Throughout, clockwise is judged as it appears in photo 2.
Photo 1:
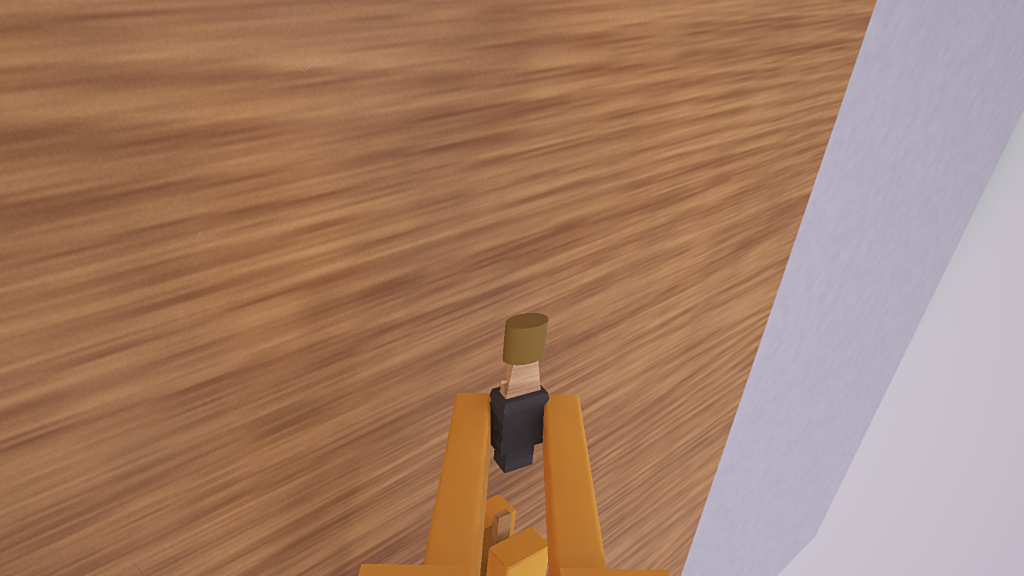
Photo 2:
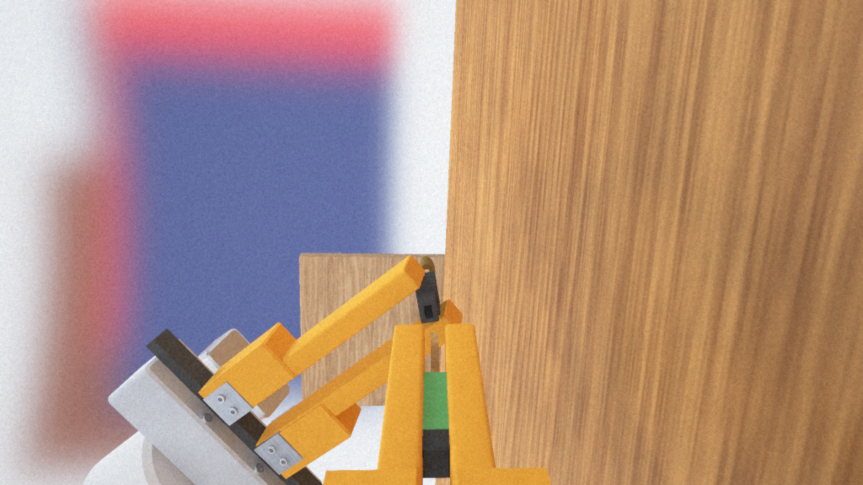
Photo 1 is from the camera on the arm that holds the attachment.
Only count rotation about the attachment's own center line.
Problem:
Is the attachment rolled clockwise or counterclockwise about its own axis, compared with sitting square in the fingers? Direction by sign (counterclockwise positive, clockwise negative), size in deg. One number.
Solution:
-30
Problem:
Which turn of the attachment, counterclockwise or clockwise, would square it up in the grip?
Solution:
Counterclockwise
